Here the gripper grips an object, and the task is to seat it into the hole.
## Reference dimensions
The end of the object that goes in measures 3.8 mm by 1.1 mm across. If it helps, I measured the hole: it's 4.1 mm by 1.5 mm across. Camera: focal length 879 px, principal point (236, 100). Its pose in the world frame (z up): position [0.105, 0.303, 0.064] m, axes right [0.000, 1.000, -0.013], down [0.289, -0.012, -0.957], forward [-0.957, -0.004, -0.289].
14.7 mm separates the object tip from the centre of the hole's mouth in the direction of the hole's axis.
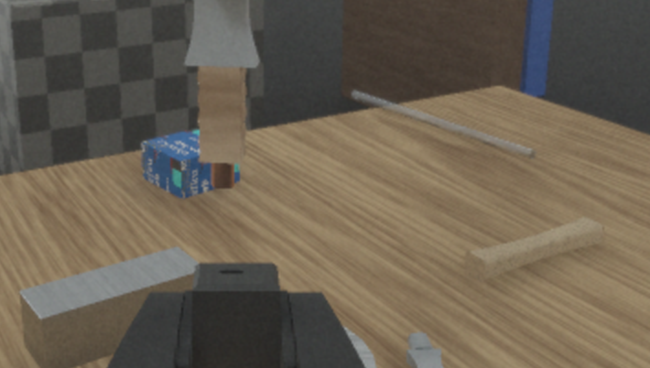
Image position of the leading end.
(223, 187)

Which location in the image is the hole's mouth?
(232, 271)

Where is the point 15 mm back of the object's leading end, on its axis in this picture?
(222, 100)

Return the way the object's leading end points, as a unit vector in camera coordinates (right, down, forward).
[0.00, 0.96, 0.27]

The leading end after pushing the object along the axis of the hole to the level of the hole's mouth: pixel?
(223, 271)

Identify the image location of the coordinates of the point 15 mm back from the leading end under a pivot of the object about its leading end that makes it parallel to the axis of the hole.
(222, 98)

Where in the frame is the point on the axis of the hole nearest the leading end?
(232, 187)

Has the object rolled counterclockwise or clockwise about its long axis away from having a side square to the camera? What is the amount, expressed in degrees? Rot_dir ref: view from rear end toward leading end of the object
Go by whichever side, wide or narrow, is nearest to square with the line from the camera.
Can't tell exactly from this view: probably between 39° clockwise and 1° clockwise. I'd look again from closer, or from another side.

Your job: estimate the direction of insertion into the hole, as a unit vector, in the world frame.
[0.12, -0.01, -0.99]

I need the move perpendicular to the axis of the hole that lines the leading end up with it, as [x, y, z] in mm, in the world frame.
[-0.1, 1.5, 0.0]

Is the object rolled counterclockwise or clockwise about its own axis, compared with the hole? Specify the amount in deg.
Can't tell exactly from this view: somewhere between 37° clockwise and 1° counterclockwise. I'd look again from closer, or from another side.

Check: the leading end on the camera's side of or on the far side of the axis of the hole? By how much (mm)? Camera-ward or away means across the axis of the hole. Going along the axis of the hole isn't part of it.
0 mm

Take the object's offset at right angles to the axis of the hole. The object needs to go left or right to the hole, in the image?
Right

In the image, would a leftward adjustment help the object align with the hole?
No

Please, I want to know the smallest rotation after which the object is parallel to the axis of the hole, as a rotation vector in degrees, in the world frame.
[0, -5, 0]

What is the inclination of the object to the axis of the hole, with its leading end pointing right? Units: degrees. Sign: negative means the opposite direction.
0

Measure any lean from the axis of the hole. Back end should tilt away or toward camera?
away

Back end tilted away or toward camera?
toward

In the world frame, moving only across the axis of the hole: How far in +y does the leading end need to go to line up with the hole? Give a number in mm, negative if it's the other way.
+1
